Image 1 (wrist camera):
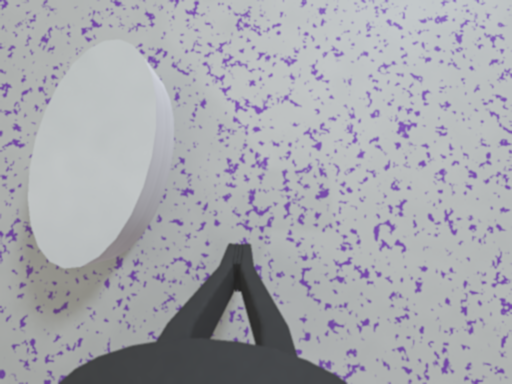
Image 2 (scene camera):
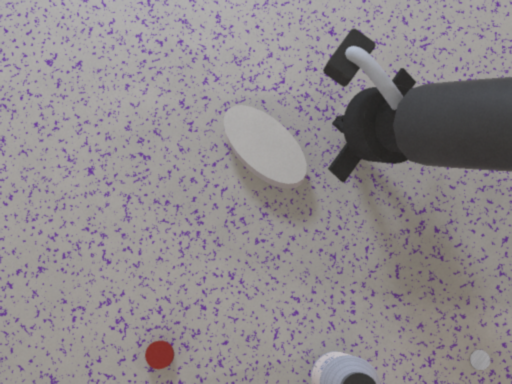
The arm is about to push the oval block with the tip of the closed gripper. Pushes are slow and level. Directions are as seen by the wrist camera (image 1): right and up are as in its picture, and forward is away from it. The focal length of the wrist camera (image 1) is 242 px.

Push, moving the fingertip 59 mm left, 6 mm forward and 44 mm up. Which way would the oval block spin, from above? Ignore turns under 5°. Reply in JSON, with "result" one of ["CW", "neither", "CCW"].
{"result": "neither"}

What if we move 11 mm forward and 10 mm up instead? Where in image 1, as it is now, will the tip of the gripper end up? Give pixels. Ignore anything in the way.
(241, 234)

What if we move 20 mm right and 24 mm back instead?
(286, 274)
